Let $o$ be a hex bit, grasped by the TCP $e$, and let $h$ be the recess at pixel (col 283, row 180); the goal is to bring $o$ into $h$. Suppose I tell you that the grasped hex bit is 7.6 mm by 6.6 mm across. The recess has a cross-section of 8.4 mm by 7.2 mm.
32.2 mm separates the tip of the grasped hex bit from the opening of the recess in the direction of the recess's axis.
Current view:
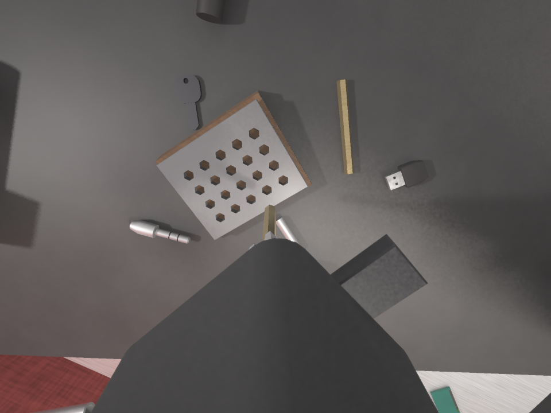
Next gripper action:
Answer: Roll the hex bit 10° clockwise, as seen from its back end. Move the hex bit 10 mm right and 10 mm closer to the camera. Then push it straight in.
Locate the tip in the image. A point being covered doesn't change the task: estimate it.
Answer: (270, 209)
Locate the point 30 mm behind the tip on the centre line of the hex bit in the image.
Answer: (269, 229)
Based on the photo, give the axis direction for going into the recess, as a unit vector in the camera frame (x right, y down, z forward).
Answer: [-0.01, -0.36, 0.93]
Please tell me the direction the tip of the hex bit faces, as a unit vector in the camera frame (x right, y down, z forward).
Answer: [0.00, -0.36, 0.93]
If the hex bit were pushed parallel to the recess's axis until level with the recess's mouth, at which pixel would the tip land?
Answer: (270, 194)
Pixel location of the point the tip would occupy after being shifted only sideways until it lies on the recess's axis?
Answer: (285, 194)
